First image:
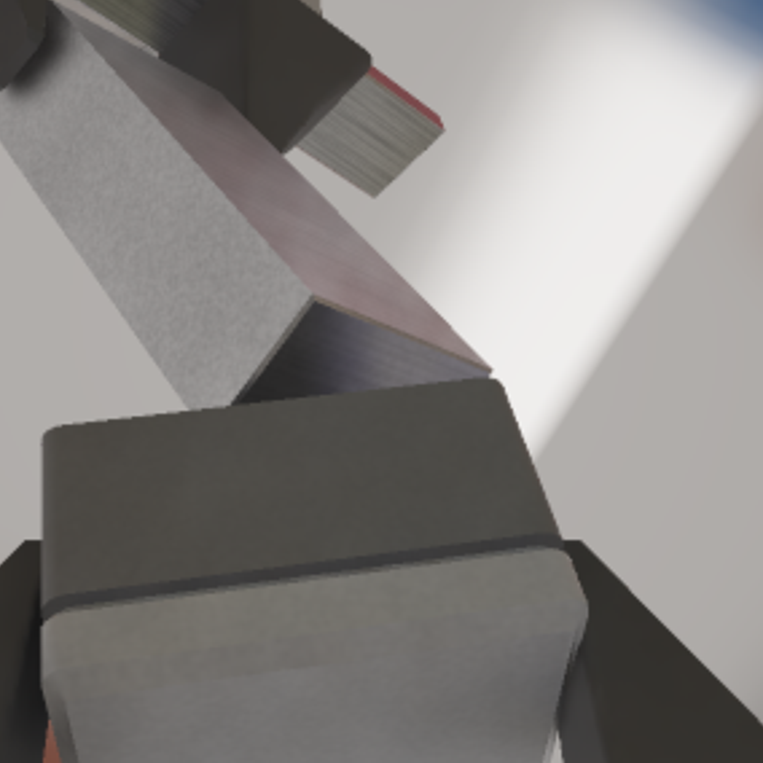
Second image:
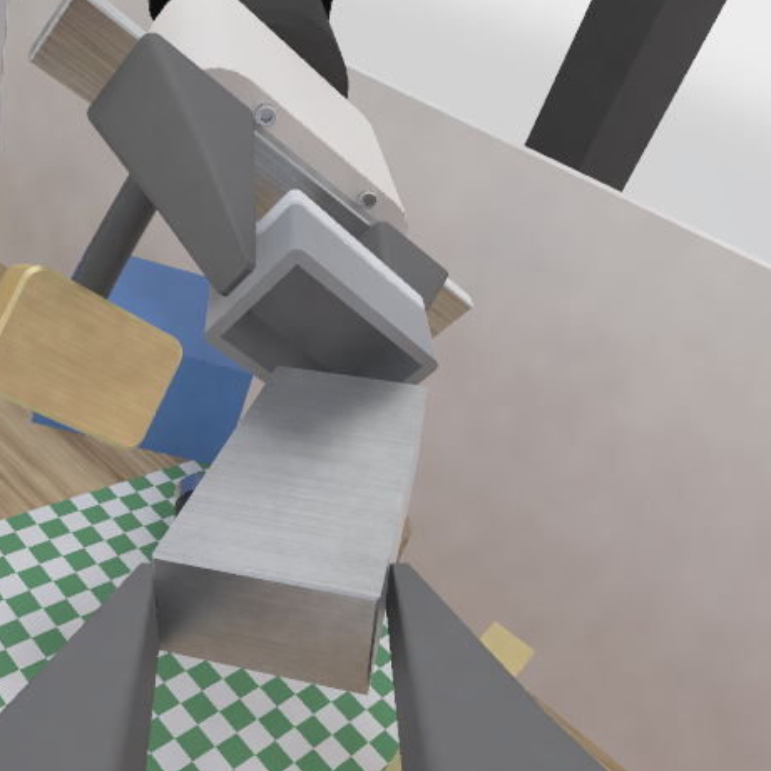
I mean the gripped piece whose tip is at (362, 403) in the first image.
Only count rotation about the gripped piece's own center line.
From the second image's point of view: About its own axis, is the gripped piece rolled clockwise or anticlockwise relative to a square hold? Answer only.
Clockwise
